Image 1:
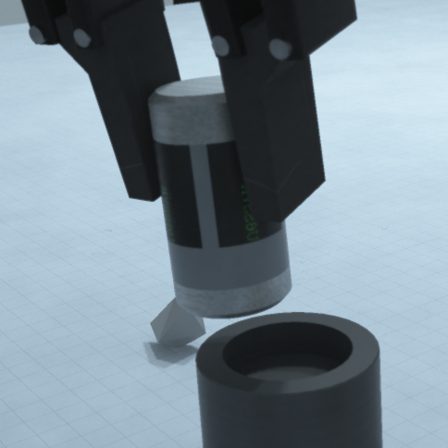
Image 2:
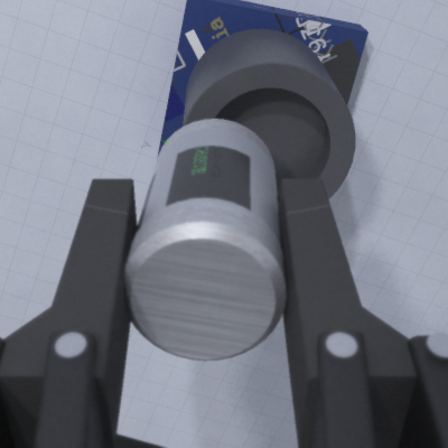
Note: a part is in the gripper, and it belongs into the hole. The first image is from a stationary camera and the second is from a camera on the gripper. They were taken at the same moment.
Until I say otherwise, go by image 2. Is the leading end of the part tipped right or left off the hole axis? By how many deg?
right, 3°
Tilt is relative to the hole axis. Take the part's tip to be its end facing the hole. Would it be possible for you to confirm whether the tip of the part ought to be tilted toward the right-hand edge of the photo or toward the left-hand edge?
It ought to be tilted toward the left-hand edge.
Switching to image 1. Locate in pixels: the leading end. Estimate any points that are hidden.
(235, 298)
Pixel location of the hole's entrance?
(287, 349)
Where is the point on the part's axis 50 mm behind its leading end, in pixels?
(211, 108)
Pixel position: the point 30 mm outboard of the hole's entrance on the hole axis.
(281, 238)
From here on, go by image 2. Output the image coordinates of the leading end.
(215, 171)
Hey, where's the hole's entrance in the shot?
(268, 147)
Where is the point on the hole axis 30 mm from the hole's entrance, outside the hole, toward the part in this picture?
(279, 196)
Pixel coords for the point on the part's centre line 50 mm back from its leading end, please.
(204, 282)
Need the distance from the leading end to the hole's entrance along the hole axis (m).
0.0120 m
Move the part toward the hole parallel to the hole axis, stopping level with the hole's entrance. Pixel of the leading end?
(214, 153)
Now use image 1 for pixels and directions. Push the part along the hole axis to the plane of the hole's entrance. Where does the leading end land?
(238, 340)
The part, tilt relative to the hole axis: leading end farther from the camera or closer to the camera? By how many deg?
closer, 1°
